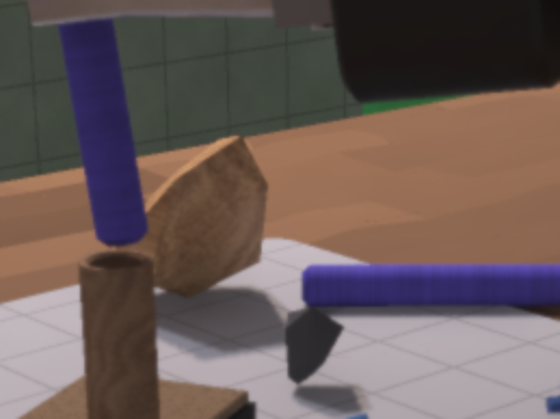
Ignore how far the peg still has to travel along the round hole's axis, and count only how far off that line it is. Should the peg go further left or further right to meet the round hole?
left

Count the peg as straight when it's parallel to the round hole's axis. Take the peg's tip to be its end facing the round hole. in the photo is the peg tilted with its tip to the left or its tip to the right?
right

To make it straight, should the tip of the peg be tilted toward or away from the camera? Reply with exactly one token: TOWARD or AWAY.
AWAY

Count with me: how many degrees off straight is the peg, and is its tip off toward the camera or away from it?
4 degrees, toward the camera.

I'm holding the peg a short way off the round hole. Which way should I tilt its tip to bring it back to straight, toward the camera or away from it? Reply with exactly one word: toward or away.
away
